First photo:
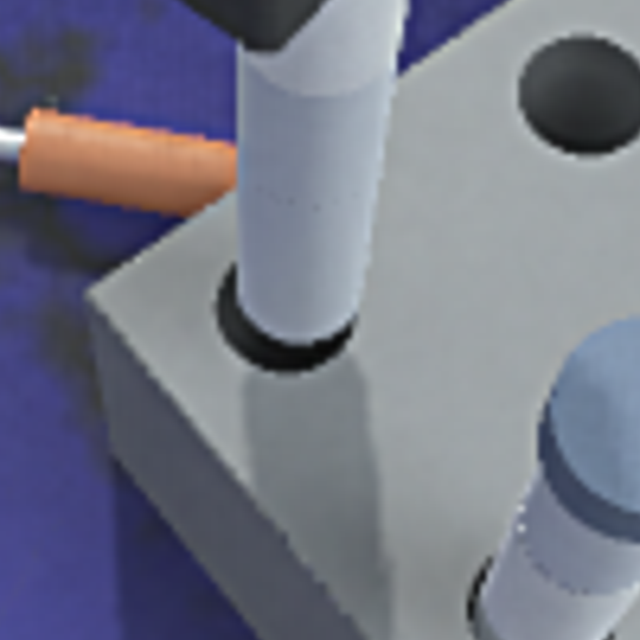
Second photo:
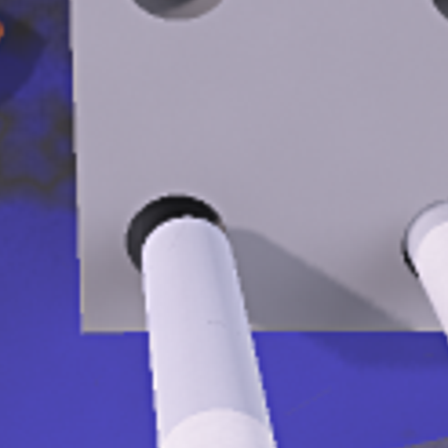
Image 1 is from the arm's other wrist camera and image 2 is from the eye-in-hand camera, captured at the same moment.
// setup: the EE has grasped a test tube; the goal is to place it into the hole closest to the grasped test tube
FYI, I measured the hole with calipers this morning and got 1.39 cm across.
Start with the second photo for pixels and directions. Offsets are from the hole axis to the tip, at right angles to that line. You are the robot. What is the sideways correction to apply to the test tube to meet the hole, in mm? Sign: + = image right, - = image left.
-1.0 mm
